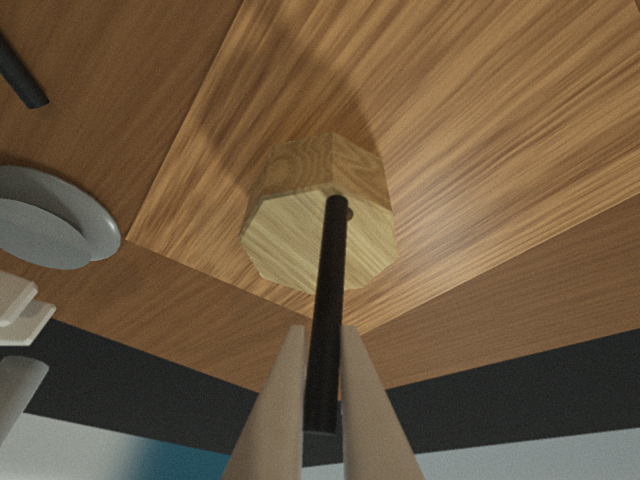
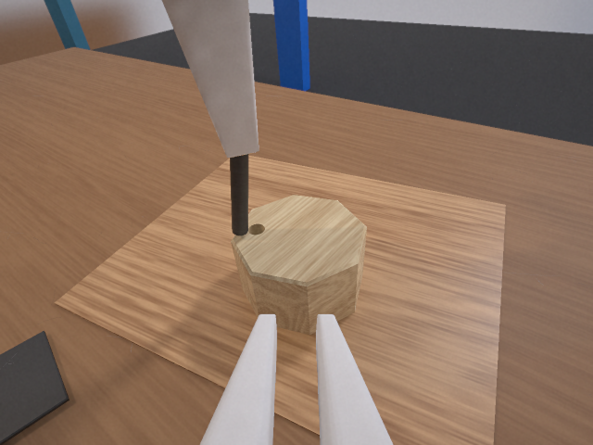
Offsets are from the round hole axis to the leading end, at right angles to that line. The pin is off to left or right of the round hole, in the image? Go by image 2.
Left

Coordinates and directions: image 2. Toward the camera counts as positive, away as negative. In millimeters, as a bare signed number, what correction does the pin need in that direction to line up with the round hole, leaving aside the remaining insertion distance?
-2.5

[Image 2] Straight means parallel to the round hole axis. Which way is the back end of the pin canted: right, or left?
It's canted right.

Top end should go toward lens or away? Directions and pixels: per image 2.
away

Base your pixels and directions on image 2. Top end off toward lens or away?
toward

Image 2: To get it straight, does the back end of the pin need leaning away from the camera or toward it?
Away from the camera
